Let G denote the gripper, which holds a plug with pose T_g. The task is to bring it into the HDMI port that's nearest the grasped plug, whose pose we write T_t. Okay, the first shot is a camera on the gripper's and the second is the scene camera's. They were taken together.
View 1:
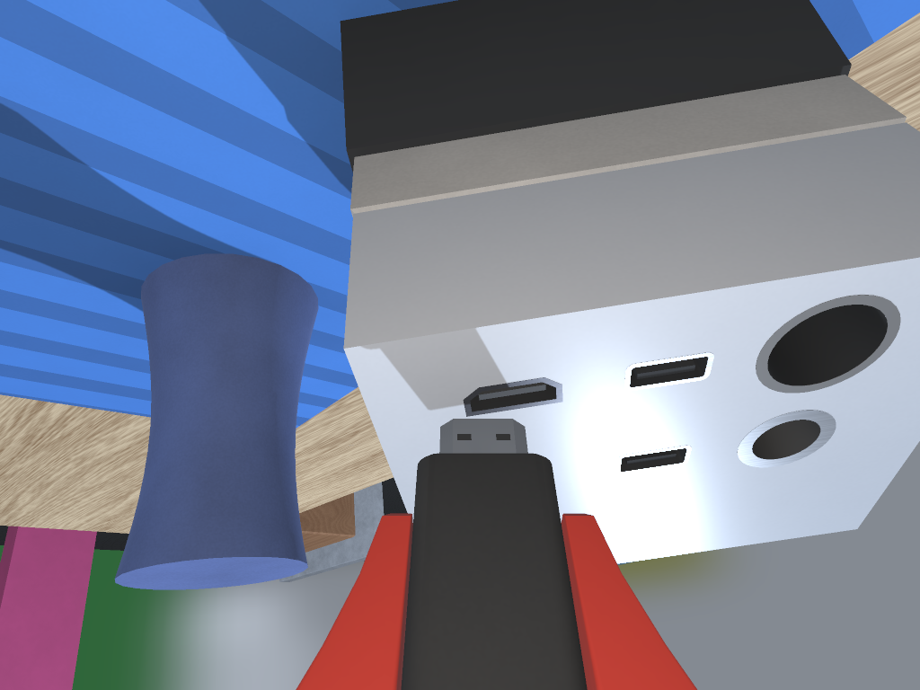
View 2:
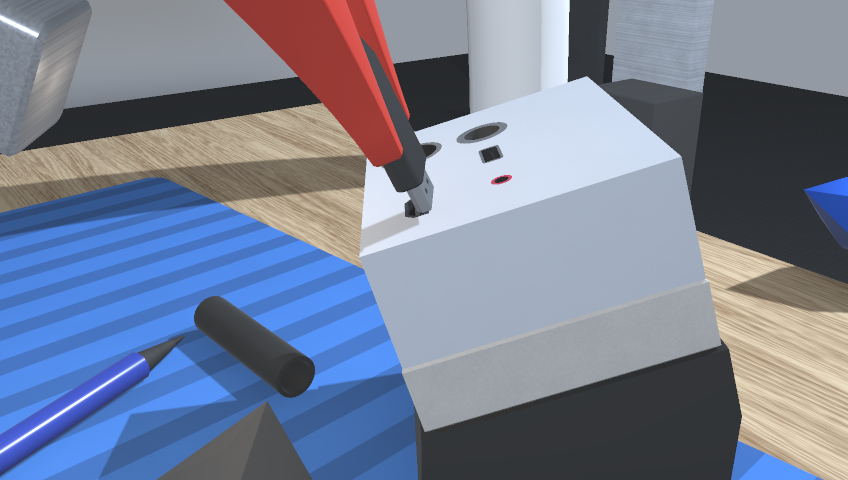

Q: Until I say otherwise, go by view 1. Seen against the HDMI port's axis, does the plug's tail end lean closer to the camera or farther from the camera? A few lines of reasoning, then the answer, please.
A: If it were straight, the plug would be seen about 53° from end-on
It's seen about 46° from end-on
Its tail end leans 53 - 46 = 7° closer to the camera, so its tip points farther from the camera
Final answer: Closer
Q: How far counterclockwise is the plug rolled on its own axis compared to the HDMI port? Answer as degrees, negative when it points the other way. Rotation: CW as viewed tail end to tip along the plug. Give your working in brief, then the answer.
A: Across its tip, its midline runs from [440, 427] to [524, 427]
Matched to the HDMI port, that would run from [441, 431] to [524, 423]
So it's rolled about 8° clockwise
Final answer: -8
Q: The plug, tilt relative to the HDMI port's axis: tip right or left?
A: Right
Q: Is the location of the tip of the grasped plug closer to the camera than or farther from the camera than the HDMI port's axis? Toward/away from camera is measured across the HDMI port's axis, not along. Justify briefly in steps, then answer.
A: View 1: tip at [482, 427], HDMI port at [513, 396]
View 2: tip at [425, 201], HDMI port at [416, 206]
Let g be the gap along the axis, d the offset away from view 1's camera, and s the offset to the right in view 1
s ≈ -5.8 mm
In view 1 it looks 4.1 mm out along the axis: 0.77 g + 0.64 d + 0.02 s = 4.1
In view 2 it looks 3.0 mm across the axis (right is positive): 1.0 d + 0.06 s = 3.0
Solving: g = 2.7 mm, d = 3.3 mm
Final answer: Farther
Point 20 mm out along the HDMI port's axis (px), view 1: [534, 503]
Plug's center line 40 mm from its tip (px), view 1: [493, 683]
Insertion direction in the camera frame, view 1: [-0.09, -0.70, 0.71]
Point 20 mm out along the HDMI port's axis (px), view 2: [394, 143]
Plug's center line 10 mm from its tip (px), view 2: [410, 171]
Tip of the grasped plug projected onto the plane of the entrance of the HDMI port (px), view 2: [428, 210]
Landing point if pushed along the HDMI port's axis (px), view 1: [480, 414]
